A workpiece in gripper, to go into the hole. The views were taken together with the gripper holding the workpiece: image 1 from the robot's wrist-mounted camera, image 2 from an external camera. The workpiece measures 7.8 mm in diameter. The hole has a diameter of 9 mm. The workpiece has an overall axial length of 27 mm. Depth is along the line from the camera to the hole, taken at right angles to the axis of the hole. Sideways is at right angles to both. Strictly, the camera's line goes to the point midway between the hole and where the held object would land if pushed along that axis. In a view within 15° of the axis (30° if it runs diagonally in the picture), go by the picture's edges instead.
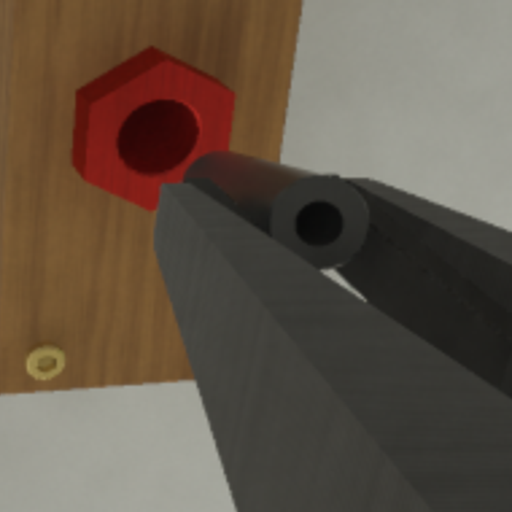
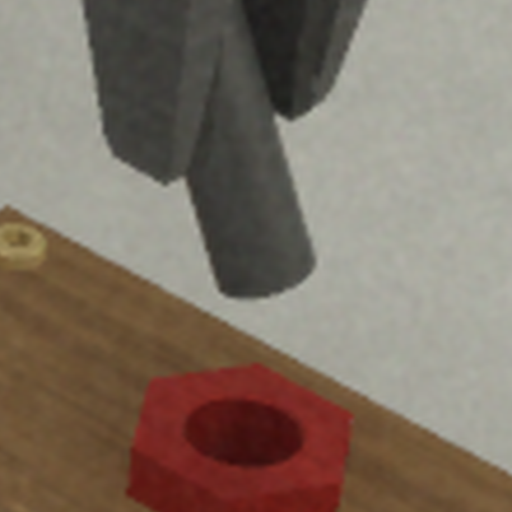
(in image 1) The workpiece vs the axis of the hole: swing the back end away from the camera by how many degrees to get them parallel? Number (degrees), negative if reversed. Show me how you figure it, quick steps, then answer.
Leading end at (221, 188)
20 mm back along its center line: (290, 213)
If it were straight, that would be at (319, 287)
The difference has a component of 65.5 px toward the camera
At about 9.68 px/mm, that's 65.5 / 9.68 = 6.8 mm
Its back end leans asin(6.8 / 20) = 20° that way, so its leading end points away from the camera
=> +20
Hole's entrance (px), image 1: (159, 138)
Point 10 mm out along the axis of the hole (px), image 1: (195, 175)
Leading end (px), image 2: (266, 272)
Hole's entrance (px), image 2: (243, 430)
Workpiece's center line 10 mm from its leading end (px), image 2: (232, 157)
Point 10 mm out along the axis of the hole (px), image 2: (256, 322)
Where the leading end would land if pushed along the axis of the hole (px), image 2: (247, 423)
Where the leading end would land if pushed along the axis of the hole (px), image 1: (167, 135)
